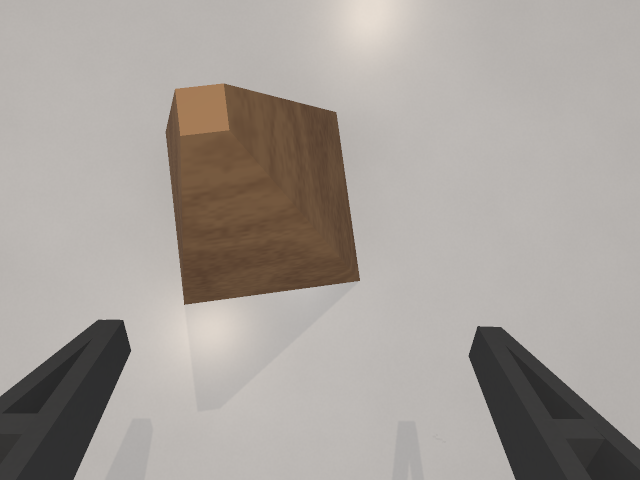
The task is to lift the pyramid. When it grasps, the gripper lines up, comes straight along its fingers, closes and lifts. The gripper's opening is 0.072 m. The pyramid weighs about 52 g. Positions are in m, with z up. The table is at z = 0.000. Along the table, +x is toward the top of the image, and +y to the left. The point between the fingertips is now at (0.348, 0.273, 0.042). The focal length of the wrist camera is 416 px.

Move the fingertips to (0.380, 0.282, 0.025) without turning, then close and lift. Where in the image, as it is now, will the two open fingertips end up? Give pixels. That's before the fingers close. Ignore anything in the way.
(122, 198) and (406, 206)

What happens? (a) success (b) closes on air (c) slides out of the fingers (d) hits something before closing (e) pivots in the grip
a

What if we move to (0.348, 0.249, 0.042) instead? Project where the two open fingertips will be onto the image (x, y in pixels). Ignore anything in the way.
(244, 335) and (583, 340)

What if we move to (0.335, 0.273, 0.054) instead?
(95, 422) and (502, 426)

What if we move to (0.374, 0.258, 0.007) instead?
(232, 228) and (473, 234)
